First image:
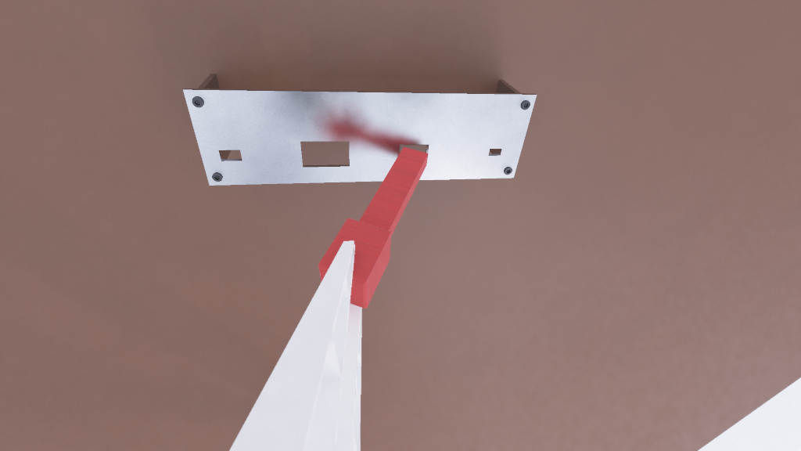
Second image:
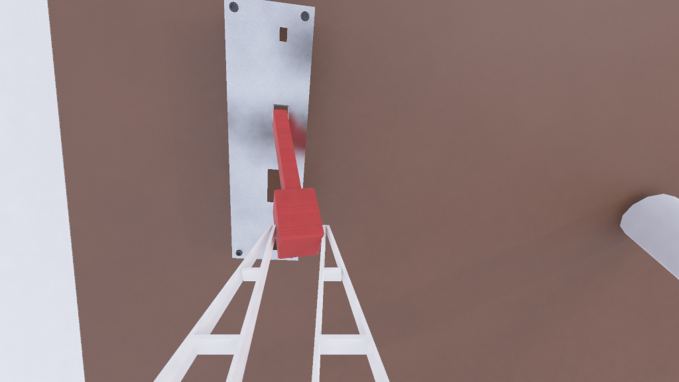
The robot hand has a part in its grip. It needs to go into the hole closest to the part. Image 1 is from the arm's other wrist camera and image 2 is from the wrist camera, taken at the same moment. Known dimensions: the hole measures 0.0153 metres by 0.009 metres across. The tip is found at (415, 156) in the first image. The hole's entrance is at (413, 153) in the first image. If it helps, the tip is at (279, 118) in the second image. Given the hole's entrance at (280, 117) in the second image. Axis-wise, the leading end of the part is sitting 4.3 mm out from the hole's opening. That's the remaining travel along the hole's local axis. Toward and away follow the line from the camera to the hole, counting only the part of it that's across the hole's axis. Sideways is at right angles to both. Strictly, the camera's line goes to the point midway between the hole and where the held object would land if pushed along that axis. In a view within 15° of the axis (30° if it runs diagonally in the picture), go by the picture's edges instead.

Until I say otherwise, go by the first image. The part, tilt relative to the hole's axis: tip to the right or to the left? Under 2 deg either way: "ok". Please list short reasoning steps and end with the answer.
Tip at (415, 156)
50 mm back along its center line: (382, 215)
If it were straight, that would be at (436, 204)
The difference has a component of 54.0 px to the left
At about 2.12 px/mm, that's 54.0 / 2.12 = 25.5 mm
Its back end leans asin(25.5 / 50) = 31° that way, so its tip points to the right
Final answer: Right
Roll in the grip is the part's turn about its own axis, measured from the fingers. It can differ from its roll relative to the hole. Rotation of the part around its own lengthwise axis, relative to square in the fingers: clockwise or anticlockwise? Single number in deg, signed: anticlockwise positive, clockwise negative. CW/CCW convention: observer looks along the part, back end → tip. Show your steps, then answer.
Across its tip, its midline runs from (403, 152) to (427, 159)
Square in the fingers, that would run from (403, 154) to (427, 157)
So it's rolled about 11° clockwise
Final answer: -11
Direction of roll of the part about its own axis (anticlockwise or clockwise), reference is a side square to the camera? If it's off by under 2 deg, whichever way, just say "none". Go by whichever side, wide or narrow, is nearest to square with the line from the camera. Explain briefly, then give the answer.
Across its tip, its midline runs from (403, 152) to (427, 159)
Square to the camera, that would run from (403, 149) to (426, 162)
So it's rolled about 18° anticlockwise
Final answer: Anticlockwise
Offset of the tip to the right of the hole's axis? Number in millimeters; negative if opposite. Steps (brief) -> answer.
Tip at (415, 156), hole at (413, 153)
Gap along the axis ≈ 4.3 mm
Pushed straight in, it lands at (413, 152)
Its miss has a component of 0.3 px to the right
Scale that way ≈ 1.75 px/mm
Offset = 0.3 / 1.75 = 0.2 mm
Final answer: 0.2
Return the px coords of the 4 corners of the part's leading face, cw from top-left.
(403, 146), (428, 153), (426, 165), (402, 158)
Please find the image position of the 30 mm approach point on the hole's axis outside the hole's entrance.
(424, 178)
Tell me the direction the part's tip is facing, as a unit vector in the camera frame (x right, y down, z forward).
[0.34, -0.69, 0.64]
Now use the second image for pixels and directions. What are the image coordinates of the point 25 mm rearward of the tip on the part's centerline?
(283, 145)
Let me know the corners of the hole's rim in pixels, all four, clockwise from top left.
(273, 105), (287, 106), (286, 129), (273, 128)
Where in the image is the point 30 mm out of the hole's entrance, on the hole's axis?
(276, 127)
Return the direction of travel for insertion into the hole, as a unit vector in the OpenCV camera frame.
[-0.08, -0.40, 0.91]
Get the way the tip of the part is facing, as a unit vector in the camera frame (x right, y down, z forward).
[-0.21, -0.79, 0.57]
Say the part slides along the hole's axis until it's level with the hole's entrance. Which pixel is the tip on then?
(280, 117)
